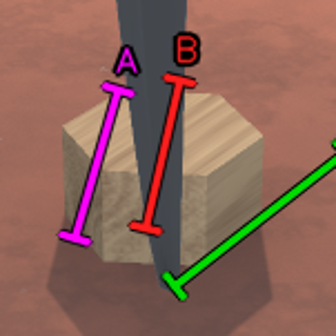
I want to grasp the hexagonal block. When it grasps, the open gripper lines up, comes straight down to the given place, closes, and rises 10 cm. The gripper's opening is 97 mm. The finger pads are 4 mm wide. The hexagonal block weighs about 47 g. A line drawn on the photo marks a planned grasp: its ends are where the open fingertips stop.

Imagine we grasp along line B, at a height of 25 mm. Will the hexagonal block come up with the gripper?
Yes.
